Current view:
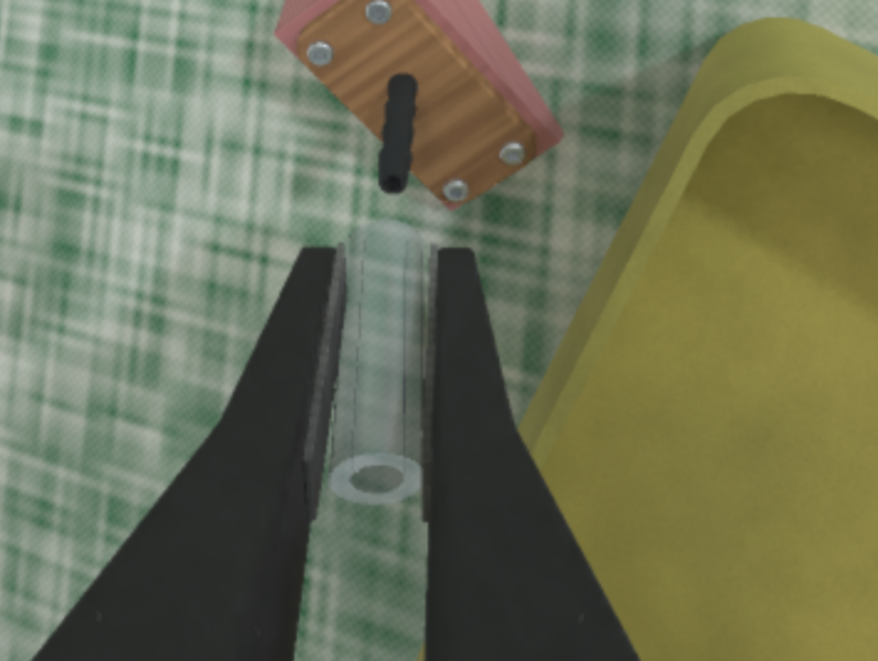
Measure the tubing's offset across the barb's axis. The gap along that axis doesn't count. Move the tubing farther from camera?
Yes
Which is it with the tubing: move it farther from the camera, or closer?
Move it farther from the camera, 2 mm.
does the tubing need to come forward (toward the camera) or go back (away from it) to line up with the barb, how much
back, 2 mm
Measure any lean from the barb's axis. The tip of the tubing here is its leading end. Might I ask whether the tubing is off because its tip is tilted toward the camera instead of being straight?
Yes
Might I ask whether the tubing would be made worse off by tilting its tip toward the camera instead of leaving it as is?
Yes
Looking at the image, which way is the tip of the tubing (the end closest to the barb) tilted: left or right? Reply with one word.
left
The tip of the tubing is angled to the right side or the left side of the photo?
It is angled to the left side.
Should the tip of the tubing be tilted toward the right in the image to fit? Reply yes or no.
yes
